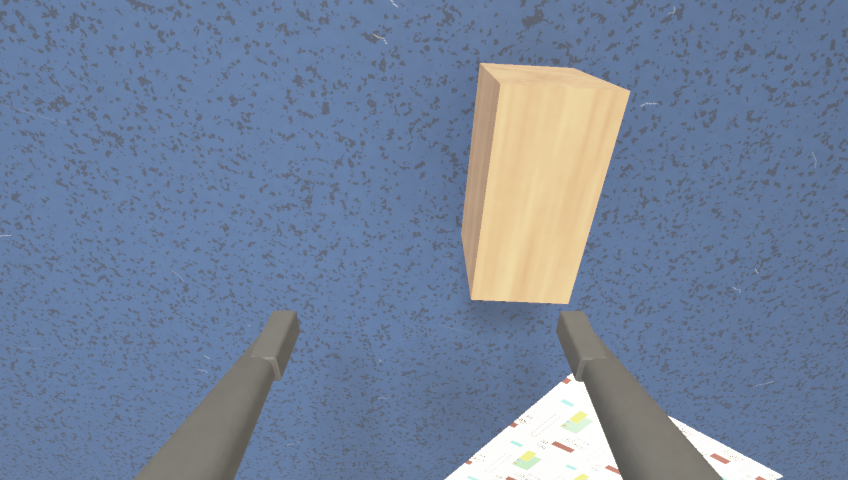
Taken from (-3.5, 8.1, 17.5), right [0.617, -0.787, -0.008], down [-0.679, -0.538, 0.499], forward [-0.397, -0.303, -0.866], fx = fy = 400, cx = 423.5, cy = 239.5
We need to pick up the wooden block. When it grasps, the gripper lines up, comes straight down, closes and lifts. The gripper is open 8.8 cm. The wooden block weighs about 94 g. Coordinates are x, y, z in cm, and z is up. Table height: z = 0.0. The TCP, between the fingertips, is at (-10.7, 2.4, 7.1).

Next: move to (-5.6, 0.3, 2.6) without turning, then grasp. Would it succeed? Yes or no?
Yes
